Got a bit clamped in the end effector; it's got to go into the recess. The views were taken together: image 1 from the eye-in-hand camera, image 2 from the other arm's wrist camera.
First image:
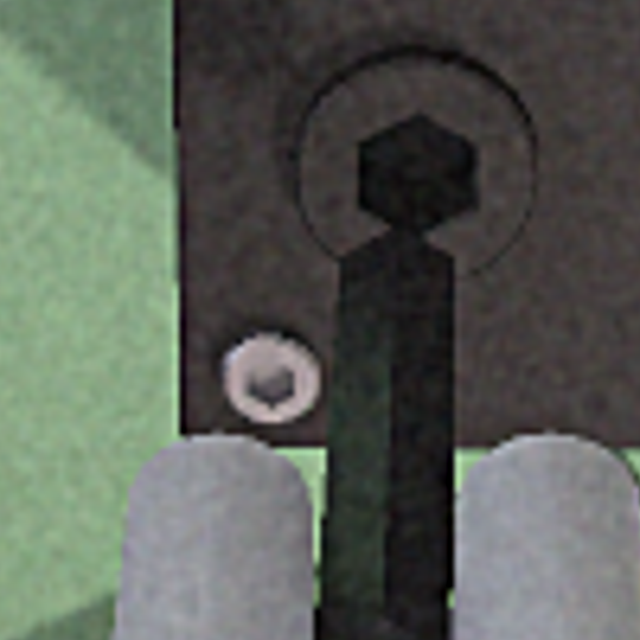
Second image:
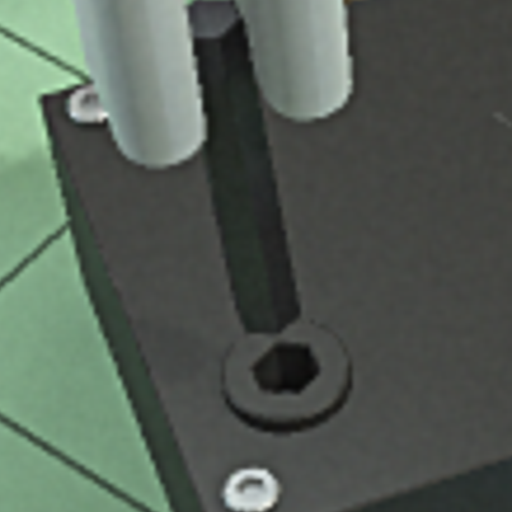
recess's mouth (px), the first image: (415, 178)
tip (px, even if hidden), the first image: (397, 282)
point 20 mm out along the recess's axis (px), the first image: (419, 330)
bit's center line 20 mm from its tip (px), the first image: (391, 446)
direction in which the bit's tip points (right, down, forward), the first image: [0.02, -0.48, 0.88]
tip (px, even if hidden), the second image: (268, 314)
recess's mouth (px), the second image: (285, 367)
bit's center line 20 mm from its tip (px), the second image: (243, 188)
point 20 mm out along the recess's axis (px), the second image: (265, 249)
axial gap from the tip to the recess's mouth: 11.2 mm
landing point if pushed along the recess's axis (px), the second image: (280, 379)
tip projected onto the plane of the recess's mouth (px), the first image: (396, 199)
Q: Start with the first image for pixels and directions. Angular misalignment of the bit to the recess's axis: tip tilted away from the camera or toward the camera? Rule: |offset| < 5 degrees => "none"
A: none
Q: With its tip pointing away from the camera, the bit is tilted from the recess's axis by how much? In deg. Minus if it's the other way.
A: 1
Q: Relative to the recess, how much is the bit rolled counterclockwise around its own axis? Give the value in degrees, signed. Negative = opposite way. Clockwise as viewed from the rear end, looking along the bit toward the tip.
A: 1
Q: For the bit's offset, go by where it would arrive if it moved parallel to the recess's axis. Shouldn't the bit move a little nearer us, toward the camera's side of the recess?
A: Yes
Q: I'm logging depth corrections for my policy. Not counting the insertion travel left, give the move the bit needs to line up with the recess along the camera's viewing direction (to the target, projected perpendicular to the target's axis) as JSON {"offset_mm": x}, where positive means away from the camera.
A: {"offset_mm": -1.3}
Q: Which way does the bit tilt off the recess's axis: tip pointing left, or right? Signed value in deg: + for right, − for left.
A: 1
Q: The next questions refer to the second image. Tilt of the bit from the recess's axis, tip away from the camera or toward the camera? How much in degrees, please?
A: toward, 1 degree
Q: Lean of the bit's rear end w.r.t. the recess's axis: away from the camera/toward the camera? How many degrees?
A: away, 1 degree
